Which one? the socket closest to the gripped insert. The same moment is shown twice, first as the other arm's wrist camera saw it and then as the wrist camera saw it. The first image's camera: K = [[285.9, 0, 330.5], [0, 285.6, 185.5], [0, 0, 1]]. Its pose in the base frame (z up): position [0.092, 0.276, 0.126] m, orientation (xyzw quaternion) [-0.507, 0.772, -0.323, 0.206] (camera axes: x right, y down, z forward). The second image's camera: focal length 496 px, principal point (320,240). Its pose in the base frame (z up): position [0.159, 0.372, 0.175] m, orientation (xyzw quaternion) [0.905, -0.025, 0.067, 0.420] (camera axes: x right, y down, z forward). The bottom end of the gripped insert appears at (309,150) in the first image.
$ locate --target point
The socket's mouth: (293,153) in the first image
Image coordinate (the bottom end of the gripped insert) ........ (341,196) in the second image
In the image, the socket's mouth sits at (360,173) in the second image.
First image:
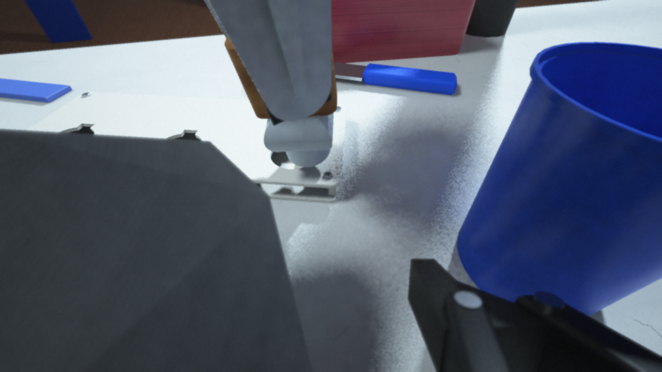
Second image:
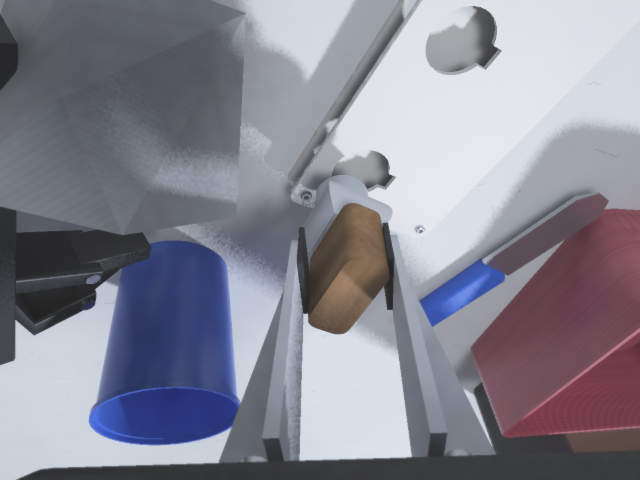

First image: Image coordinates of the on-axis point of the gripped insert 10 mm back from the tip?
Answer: (304,134)
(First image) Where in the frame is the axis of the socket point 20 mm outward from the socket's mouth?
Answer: (289,116)
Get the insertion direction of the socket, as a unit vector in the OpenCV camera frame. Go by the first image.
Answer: [-0.01, 0.71, 0.71]
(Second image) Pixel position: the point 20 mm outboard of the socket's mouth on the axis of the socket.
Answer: (372,212)
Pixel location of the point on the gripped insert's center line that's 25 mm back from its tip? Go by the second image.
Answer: (344,238)
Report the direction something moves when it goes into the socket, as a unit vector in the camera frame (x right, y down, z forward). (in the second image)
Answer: [-0.14, -0.76, 0.64]
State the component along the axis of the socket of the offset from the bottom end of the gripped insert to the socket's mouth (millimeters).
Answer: 6.2
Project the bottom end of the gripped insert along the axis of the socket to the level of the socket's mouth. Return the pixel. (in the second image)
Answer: (339,184)
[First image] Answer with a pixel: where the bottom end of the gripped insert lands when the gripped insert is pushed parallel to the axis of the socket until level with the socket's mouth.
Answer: (309,161)
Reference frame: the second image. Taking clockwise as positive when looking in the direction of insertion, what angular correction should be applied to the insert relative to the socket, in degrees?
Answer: 2°
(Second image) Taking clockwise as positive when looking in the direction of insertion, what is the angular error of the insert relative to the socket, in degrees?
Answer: -2°
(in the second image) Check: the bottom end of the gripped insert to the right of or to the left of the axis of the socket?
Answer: left
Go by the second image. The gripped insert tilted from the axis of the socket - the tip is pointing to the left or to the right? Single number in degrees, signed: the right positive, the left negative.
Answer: 6
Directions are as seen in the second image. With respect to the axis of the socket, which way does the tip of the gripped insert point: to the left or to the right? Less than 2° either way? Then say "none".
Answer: right
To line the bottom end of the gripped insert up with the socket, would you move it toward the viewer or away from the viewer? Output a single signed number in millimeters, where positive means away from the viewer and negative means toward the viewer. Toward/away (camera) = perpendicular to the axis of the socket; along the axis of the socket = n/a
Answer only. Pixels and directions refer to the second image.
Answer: -2.8
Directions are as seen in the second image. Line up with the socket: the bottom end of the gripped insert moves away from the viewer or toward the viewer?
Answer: toward
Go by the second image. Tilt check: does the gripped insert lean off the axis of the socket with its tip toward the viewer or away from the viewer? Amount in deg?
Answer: 13° away
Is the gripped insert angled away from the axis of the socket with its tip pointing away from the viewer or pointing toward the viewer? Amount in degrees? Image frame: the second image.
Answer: 13° away
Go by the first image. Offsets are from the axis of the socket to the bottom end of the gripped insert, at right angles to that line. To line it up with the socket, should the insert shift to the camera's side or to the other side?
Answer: the other side
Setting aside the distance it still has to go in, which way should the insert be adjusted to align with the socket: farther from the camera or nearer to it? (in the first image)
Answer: Farther
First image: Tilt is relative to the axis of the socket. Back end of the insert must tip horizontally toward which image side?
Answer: Right
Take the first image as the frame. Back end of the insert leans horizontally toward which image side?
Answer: Left
